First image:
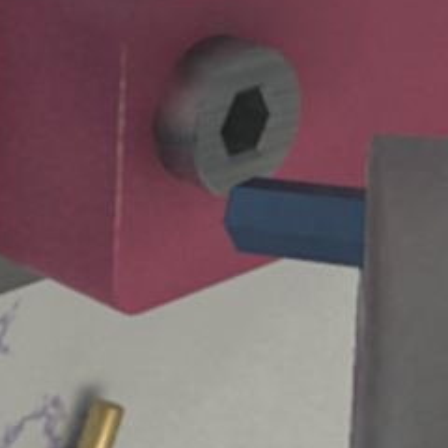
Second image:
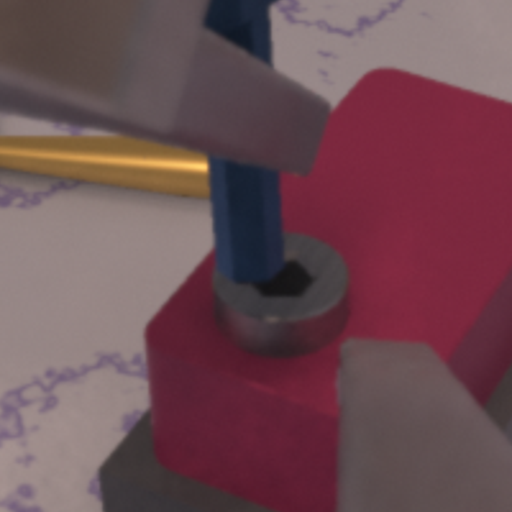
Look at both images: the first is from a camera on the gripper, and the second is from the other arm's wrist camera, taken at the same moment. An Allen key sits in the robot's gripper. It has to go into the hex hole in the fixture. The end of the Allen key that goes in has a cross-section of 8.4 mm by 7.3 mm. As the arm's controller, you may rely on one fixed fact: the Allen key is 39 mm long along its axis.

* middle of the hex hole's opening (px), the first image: x=250, y=124
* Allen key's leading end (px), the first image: x=241, y=213
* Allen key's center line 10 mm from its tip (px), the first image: x=322, y=223
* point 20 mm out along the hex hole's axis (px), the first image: x=383, y=171
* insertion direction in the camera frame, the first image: [-0.77, -0.25, 0.59]
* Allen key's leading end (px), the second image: x=250, y=271
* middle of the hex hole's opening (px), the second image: x=281, y=273
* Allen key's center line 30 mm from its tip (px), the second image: x=233, y=29
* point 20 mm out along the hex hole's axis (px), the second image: x=280, y=149
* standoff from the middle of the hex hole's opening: 12.5 mm
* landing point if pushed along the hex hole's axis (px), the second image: x=252, y=347
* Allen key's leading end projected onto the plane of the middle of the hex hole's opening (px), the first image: x=159, y=180

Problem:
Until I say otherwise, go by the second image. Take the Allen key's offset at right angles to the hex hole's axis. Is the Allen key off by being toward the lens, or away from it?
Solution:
Toward the lens, 14.3 mm.

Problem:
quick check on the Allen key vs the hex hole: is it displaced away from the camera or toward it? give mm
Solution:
toward the camera, 14.3 mm

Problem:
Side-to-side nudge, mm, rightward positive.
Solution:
3.8 mm

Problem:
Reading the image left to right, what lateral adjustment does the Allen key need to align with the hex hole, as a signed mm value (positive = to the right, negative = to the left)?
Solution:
+3.8 mm

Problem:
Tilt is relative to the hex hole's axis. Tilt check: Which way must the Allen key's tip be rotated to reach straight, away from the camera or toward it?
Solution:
The tip must be rotated 13.3° away from the camera.

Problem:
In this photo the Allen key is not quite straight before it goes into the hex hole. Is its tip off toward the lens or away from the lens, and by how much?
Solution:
Toward the lens, 13.3°

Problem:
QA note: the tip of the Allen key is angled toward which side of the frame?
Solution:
Right

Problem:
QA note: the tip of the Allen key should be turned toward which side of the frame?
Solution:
Left
